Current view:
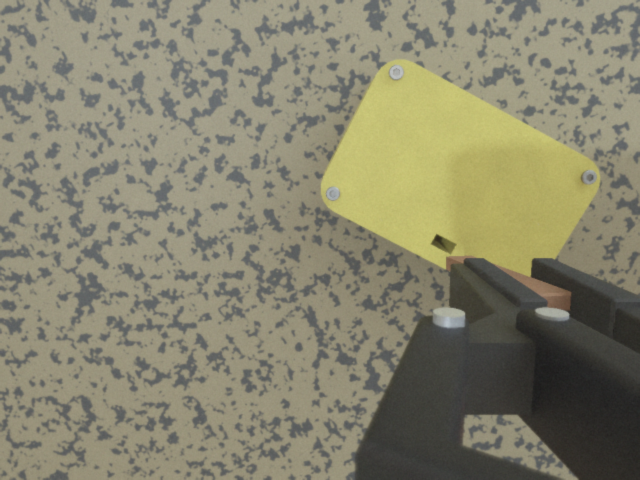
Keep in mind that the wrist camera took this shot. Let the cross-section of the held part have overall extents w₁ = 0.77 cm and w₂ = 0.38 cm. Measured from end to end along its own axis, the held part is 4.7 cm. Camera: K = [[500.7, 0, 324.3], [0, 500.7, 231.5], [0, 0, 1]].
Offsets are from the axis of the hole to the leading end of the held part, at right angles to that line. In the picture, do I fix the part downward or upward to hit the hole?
Fix it downward in the picture.
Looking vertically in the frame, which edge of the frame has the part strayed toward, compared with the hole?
The top edge
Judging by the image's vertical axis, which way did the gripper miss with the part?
Up
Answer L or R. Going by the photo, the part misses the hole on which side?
L
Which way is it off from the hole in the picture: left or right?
Left
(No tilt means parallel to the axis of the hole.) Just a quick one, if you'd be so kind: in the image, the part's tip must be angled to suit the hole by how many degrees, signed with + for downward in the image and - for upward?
-4°
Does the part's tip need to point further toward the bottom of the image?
No
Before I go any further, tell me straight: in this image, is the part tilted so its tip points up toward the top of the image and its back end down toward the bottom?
No
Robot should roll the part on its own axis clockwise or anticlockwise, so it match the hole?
clockwise
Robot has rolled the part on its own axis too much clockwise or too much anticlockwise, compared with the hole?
anticlockwise
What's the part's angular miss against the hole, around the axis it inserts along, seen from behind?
27 degrees counterclockwise
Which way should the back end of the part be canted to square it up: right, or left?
It should be canted left.
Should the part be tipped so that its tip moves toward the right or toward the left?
Its tip should move toward the right.
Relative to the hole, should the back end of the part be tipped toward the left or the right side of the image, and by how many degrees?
Toward the left side, 10 degrees
